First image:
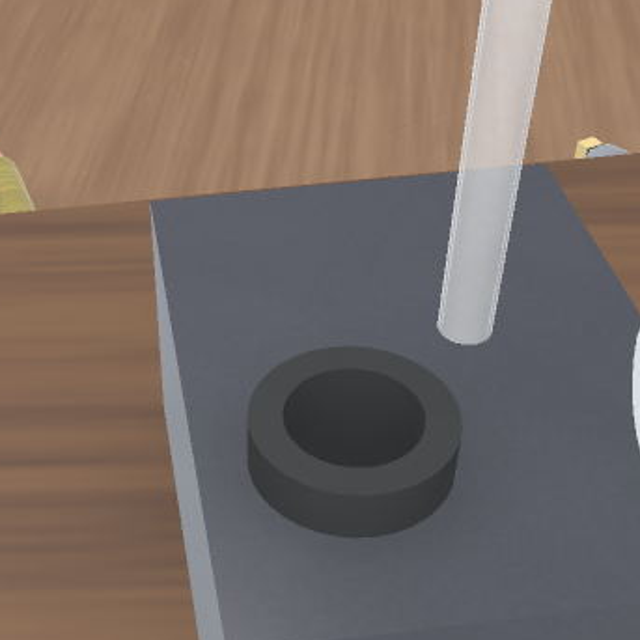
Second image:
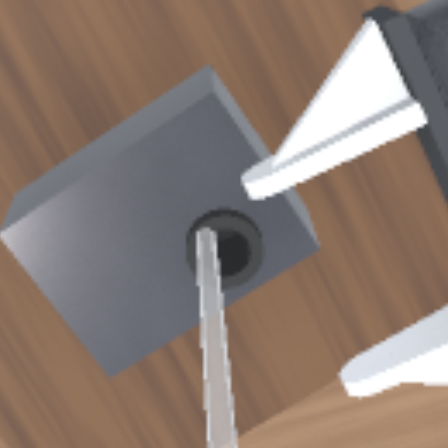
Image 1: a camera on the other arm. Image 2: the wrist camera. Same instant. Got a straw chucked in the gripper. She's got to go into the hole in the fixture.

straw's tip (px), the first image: (464, 327)
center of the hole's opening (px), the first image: (353, 416)
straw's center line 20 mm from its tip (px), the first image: (494, 138)
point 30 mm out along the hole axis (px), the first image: (375, 150)
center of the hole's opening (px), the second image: (224, 252)
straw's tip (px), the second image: (205, 236)
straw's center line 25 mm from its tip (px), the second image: (208, 271)
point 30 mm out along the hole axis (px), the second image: (230, 295)
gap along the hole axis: 10.1 mm
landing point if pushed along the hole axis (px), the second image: (204, 223)
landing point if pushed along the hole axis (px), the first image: (452, 405)
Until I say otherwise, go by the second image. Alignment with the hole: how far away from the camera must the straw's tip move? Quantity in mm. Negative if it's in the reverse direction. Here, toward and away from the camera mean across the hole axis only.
8.7
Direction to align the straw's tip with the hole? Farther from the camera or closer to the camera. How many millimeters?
8.7 mm farther
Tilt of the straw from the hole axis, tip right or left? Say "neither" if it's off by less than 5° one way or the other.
neither
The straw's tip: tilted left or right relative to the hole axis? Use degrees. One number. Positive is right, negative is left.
0
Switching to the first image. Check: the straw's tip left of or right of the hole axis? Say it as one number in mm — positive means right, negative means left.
9.3
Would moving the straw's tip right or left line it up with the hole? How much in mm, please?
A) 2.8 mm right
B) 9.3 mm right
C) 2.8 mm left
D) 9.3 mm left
D
